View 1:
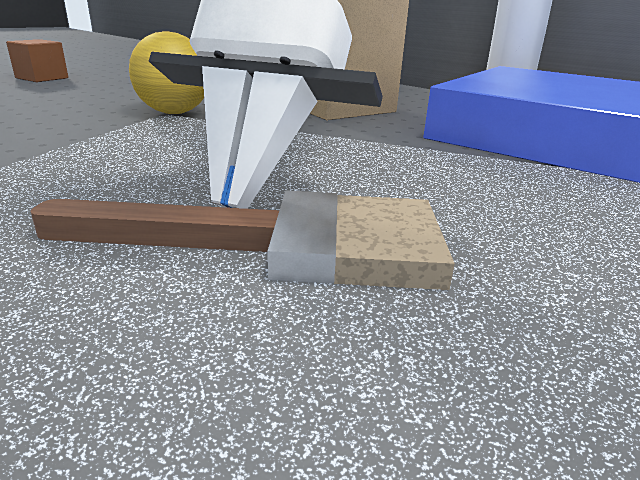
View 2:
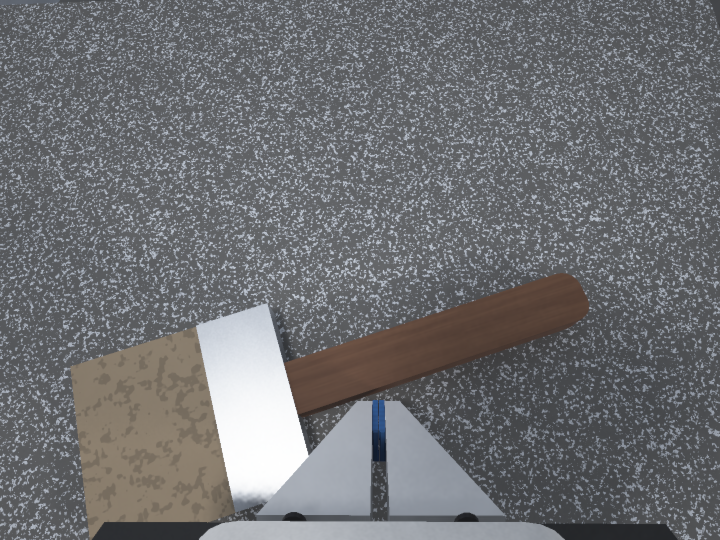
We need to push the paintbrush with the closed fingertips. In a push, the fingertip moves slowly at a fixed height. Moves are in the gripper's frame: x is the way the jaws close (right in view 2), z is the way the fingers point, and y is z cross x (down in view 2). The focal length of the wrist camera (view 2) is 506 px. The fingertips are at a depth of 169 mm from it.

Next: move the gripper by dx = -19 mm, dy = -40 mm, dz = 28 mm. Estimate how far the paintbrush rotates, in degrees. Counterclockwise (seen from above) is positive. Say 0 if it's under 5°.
34

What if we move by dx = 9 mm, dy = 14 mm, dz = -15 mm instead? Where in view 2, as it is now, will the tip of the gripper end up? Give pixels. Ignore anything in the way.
(407, 479)

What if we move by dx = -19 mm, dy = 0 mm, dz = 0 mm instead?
(321, 414)
